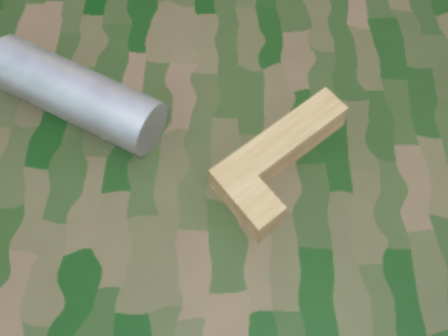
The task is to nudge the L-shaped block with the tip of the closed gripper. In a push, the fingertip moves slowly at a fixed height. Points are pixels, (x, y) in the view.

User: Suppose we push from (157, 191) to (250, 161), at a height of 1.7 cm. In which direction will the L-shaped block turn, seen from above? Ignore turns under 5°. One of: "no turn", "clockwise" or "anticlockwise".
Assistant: no turn
